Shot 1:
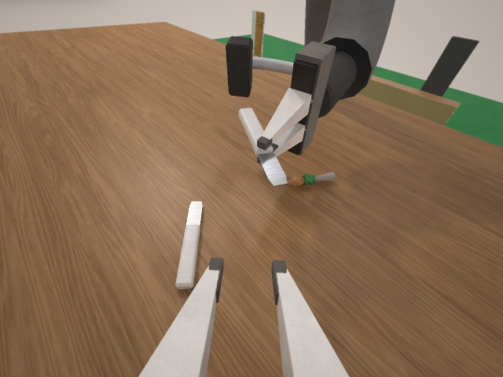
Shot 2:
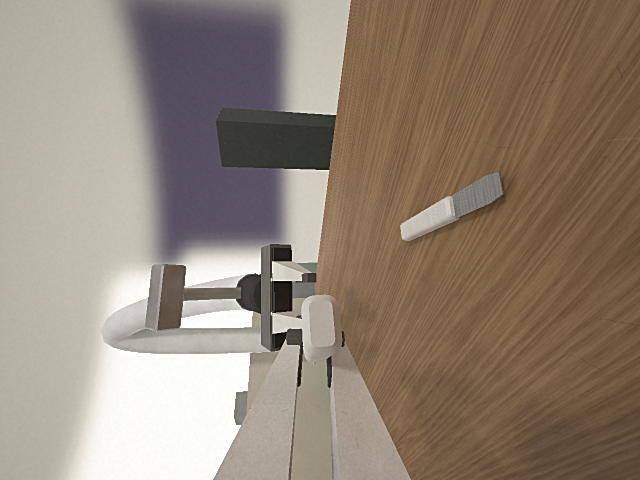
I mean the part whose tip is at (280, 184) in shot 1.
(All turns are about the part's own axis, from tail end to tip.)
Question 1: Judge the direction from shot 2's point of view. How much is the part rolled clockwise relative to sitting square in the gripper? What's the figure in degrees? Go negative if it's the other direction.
-6
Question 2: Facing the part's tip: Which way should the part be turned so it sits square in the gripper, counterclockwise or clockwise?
Counterclockwise
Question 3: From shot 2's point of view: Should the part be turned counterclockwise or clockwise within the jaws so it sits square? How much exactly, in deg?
6° clockwise
